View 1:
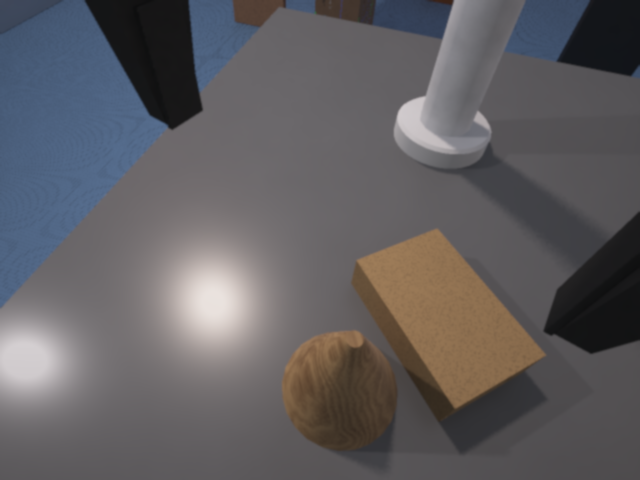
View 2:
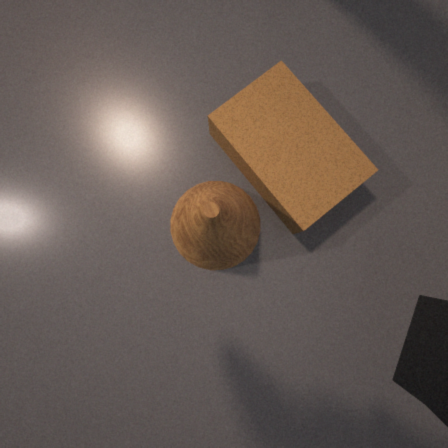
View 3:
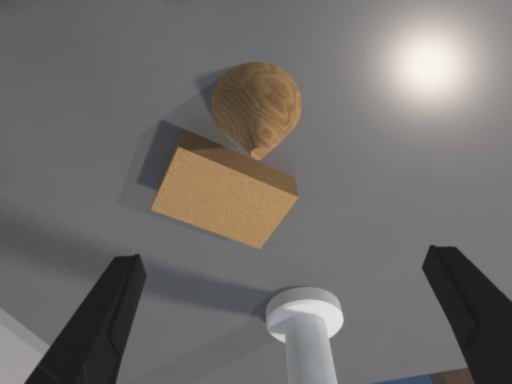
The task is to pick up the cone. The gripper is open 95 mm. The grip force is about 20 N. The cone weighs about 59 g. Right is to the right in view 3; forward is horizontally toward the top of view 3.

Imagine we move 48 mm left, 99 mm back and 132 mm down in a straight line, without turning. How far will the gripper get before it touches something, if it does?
All the way
